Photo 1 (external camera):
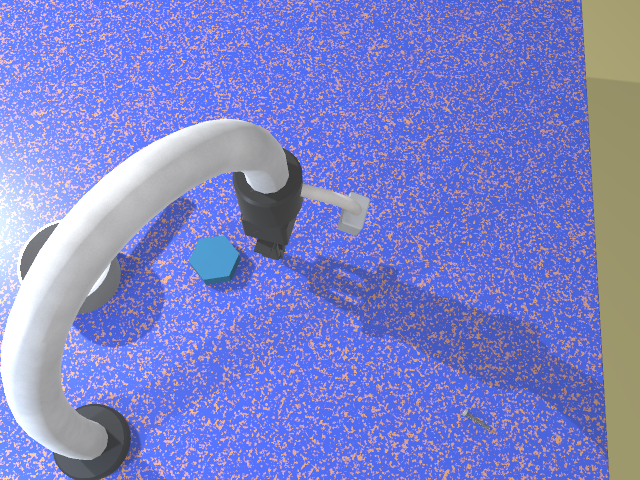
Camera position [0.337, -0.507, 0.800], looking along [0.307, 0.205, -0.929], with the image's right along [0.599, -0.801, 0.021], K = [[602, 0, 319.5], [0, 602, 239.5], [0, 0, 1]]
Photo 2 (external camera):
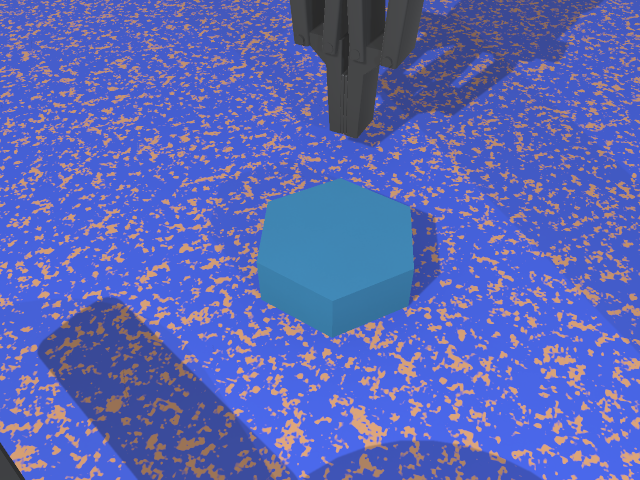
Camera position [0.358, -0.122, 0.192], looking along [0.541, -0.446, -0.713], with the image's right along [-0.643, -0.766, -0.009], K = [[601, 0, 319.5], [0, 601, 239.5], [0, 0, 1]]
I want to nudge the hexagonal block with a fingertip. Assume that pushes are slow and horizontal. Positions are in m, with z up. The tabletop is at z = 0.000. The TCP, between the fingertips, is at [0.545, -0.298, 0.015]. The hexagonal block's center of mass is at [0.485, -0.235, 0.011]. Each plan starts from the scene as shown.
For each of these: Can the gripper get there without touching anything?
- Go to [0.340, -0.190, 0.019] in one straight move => No.
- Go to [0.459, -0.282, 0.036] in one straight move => Yes.
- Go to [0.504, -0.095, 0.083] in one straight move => Yes.
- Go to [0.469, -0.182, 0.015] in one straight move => No.
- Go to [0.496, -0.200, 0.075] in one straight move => Yes.
